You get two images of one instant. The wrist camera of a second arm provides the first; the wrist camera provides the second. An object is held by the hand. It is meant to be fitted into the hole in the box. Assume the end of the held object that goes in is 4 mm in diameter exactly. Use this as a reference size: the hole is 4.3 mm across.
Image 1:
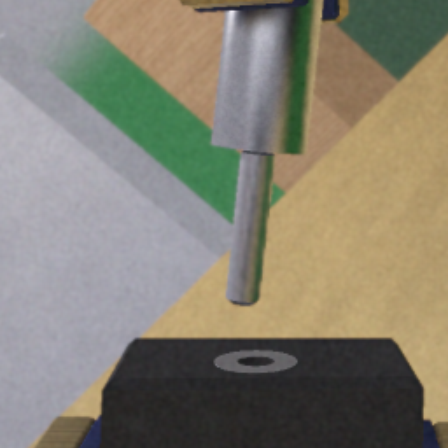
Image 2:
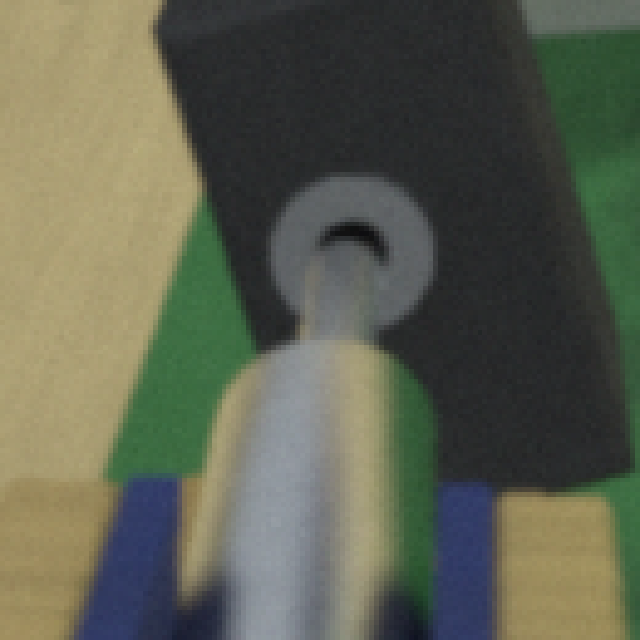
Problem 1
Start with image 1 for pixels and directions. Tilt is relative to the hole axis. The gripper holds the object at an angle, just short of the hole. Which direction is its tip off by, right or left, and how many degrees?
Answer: Left, 4.8 degrees
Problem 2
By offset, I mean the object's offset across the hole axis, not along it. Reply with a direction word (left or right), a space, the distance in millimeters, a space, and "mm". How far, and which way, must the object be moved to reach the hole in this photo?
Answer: right 2 mm
